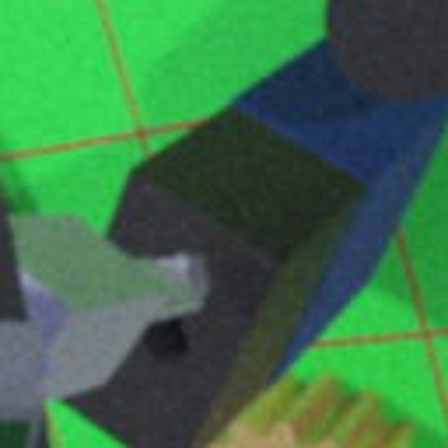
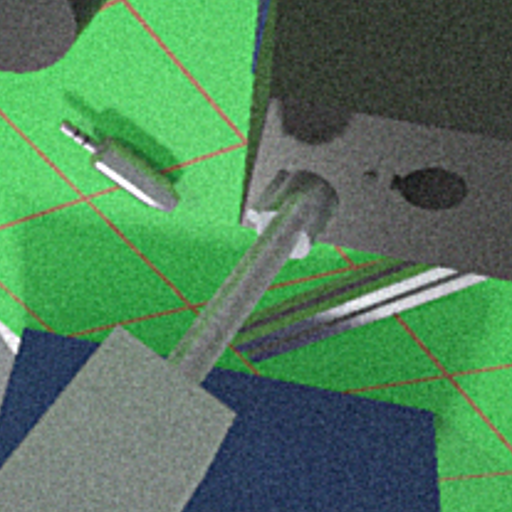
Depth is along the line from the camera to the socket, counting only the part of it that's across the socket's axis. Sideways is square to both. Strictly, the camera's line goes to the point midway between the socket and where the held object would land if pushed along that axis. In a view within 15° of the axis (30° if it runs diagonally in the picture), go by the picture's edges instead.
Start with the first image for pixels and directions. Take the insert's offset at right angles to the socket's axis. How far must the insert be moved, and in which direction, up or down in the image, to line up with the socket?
5.0 mm down

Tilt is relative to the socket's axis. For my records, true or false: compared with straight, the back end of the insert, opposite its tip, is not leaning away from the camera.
True

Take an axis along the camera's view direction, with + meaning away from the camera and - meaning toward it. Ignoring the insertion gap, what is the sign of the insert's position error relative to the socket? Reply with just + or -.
-

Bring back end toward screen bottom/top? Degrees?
Toward screen bottom, 8°

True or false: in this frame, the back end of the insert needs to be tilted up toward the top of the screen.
False

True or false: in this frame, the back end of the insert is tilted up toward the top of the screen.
True

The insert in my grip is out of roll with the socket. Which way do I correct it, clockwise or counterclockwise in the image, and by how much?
Counterclockwise, by 5°.

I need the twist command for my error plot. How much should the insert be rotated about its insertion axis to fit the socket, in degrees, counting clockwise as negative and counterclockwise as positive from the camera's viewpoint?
5°
